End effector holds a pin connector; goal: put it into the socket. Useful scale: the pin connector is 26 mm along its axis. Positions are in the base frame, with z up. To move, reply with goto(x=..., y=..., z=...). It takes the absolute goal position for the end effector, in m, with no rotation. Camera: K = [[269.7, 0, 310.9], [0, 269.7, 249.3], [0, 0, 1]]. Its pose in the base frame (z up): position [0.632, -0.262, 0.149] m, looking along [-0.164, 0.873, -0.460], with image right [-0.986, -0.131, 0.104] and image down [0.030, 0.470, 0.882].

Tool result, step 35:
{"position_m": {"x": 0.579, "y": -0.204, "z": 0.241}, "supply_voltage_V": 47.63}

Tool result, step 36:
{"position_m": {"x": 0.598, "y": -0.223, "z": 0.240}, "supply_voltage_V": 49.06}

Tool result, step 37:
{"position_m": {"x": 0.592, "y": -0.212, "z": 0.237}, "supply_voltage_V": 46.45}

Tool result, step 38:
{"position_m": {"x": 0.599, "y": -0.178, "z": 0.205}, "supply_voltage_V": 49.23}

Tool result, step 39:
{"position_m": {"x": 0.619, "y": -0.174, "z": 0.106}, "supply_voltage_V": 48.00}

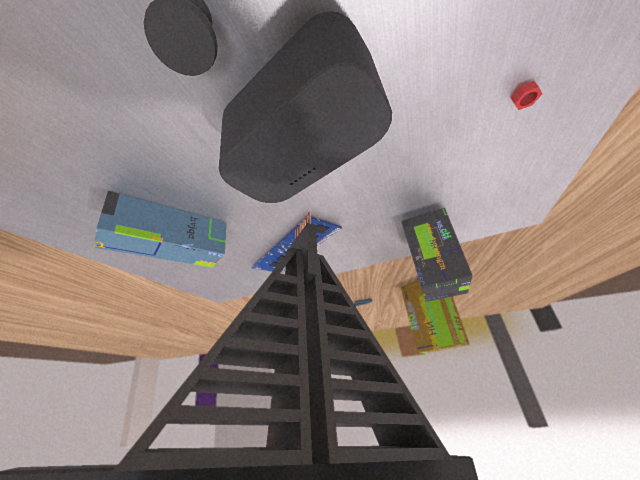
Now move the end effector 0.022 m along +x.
goto(x=0.641, y=-0.174, z=0.106)
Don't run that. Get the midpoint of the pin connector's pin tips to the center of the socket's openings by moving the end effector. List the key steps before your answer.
Now at {"x": 0.619, "y": -0.174, "z": 0.106}
Move by {"x": -0.002, "y": -0.001, "z": -0.022}
x: 0.619 - 0.002 = 0.617
y: -0.174 - 0.001 = -0.175
z: 0.106 - 0.022 = 0.084
Answer: goto(x=0.617, y=-0.175, z=0.084)
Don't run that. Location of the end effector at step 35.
{"x": 0.579, "y": -0.204, "z": 0.241}
